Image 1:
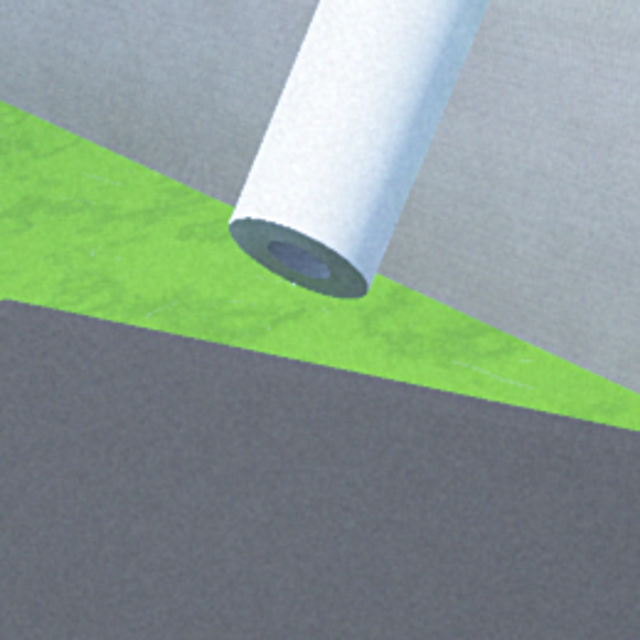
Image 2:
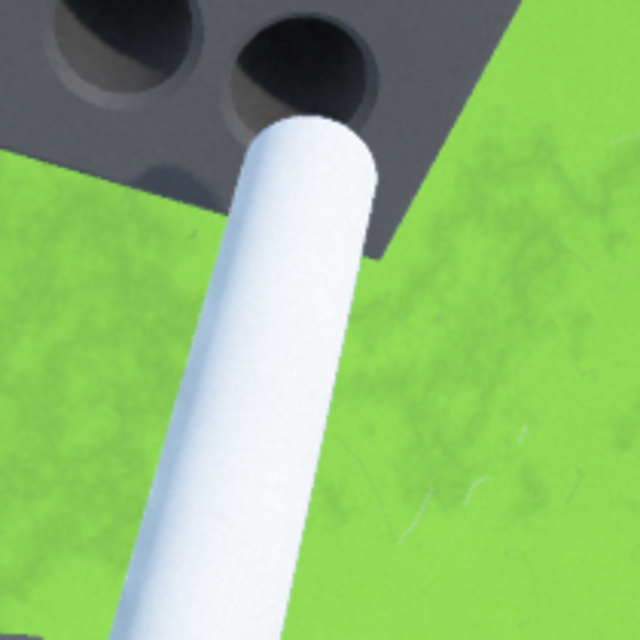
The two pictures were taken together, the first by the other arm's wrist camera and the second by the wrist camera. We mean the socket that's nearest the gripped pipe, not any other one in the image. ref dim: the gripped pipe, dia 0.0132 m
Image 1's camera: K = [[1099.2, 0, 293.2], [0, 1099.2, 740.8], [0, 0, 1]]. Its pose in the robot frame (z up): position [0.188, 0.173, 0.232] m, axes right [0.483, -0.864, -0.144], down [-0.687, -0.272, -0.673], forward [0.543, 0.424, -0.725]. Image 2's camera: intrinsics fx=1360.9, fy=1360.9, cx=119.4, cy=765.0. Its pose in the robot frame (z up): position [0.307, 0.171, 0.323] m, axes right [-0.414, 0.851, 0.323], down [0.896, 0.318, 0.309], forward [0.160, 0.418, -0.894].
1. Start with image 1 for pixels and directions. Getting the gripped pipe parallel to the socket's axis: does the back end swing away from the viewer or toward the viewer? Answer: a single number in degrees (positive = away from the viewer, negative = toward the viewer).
-3
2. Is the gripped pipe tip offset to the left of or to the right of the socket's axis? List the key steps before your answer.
Tip at [298, 260], socket at [277, 405]
Gap along the axis ≈ 12.5 mm
Pushed straight in, it lands at [265, 404]
Its miss has a component of 12.4 px to the left
Scale that way ≈ 11.45 px/mm
Offset = 12.4 / 11.45 = 1.1 mm
=> left
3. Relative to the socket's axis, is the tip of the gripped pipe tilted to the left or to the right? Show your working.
Tip at [298, 260]
20 mm back along its center line: [390, 38]
If it were straight, that would be at [355, 18]
The difference has a component of 39.1 px to the right
At about 11.84 px/mm, that's 39.1 / 11.84 = 3.3 mm
Its back end leans asin(3.3 / 20) = 9° that way, so its tip points to the left
=> left
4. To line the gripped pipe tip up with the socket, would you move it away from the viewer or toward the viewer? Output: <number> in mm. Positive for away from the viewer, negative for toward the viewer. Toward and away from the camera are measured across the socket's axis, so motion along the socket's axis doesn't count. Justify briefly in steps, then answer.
Image 1: tip at [298, 260], socket at [277, 405]
Image 2: tip at [308, 177], socket at [298, 90]
Let g be the gap along the axis, d the offset away from image 1's camera, and s the offset to the right in image 1
s ≈ -1.1 mm
In image 1 it looks 12.2 mm out along the axis: 0.99 g - 0.15 d = 12.2
In image 2 it looks 7.7 mm out along the axis: 0.53 g + 0.84 d - 0.12 s = 7.7
Solving: g = 12.5 mm, d = 1.1 mm
=> -1.1
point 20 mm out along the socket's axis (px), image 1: [333, 169]
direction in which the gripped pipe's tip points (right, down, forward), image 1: [-0.39, 0.92, 0.07]
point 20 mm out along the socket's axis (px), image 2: [299, 215]
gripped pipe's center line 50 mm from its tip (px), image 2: [209, 576]
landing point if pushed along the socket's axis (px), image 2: [307, 101]
